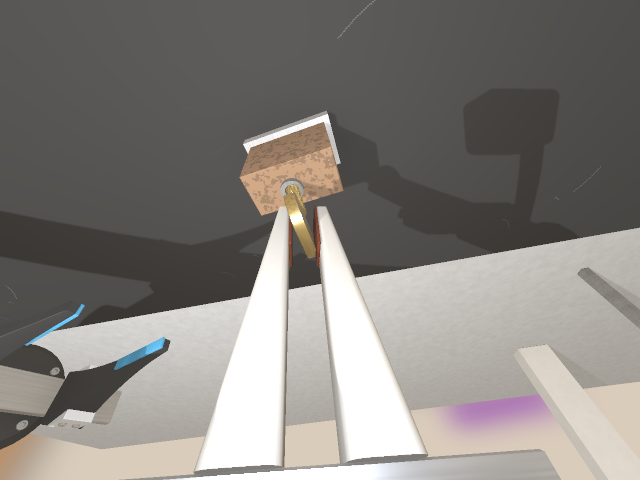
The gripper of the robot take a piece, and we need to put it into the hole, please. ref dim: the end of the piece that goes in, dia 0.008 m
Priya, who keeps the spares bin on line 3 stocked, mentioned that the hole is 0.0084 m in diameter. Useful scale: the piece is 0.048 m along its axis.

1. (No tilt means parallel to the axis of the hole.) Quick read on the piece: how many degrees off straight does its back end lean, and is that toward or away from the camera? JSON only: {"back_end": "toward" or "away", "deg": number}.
{"back_end": "toward", "deg": 4.7}
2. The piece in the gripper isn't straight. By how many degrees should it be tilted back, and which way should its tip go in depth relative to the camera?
4.7°, tip toward the camera
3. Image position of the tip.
(292, 190)
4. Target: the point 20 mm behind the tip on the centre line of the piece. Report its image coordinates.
(297, 207)
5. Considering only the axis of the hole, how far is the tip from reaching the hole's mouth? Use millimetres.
4.4 mm
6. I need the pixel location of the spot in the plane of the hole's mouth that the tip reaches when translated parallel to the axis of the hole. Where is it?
(292, 186)
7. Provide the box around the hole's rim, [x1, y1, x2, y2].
[284, 185, 298, 197]
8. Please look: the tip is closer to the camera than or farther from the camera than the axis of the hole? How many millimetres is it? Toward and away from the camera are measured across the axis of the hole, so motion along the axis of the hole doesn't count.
3.0 mm closer
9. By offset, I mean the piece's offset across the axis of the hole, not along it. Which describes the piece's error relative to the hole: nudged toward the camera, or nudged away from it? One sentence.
It's nudged toward the camera.
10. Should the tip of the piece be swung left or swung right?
It should be swung right.
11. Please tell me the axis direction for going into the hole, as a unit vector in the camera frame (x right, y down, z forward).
[-0.06, -0.64, 0.76]
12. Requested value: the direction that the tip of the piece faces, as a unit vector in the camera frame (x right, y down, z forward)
[-0.18, -0.58, 0.80]
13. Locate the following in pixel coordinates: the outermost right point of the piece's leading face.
(299, 190)
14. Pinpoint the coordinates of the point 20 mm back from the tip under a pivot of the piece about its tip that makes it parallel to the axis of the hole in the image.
(292, 210)
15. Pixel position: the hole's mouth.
(291, 191)
